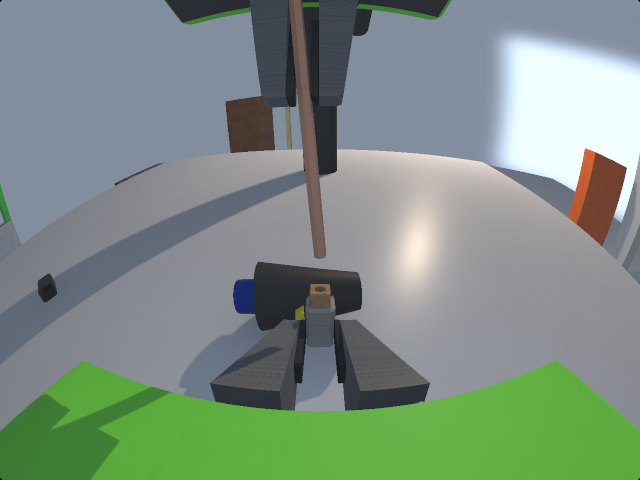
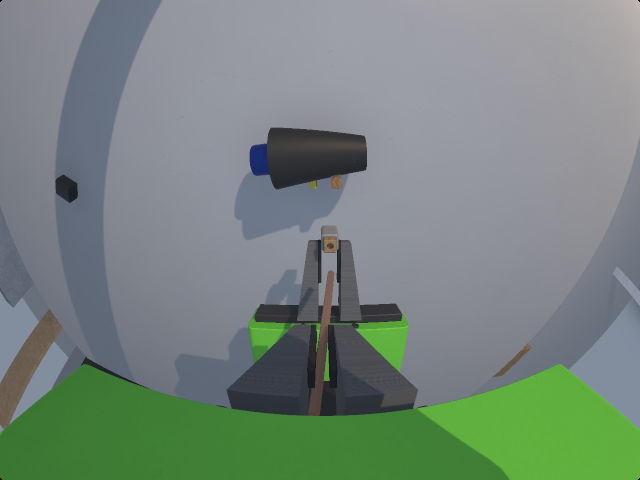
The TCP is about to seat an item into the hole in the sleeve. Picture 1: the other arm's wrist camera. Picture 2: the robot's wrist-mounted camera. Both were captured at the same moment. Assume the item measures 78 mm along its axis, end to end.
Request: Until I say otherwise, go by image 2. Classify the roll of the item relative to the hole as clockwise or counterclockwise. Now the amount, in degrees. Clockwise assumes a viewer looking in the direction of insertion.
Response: Hard to tell from this view: somewhere between 20° clockwise and 19° counterclockwise. I'd look again from closer, or from another side.

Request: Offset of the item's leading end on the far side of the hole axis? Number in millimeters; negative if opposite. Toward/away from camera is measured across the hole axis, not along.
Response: 8

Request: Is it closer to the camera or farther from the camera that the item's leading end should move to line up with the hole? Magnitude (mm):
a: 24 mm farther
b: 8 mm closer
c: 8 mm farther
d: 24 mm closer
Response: b

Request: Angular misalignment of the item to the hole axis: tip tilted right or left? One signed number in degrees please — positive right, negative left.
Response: 5

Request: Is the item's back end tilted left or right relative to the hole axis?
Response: Left

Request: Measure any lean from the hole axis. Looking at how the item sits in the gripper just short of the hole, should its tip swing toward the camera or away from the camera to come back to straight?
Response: Its tip should swing 3° away from the camera.

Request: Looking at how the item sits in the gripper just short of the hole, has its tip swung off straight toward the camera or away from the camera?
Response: Its tip has swung 3° toward the camera.
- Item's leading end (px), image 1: (320, 256)
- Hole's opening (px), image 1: (319, 288)
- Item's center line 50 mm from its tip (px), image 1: (303, 80)
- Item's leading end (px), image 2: (331, 272)
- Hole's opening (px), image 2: (330, 246)
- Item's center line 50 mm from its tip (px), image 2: (322, 345)
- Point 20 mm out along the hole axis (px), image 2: (331, 262)
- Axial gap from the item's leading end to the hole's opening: 16 mm
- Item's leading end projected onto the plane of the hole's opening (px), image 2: (330, 260)
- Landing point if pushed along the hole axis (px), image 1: (320, 301)

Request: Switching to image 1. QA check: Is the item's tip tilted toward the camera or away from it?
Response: The tip is tilted 4° away from the camera.

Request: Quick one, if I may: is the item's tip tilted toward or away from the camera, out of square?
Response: Away

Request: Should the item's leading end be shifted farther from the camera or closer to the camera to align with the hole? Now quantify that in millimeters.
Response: Farther, 8 mm
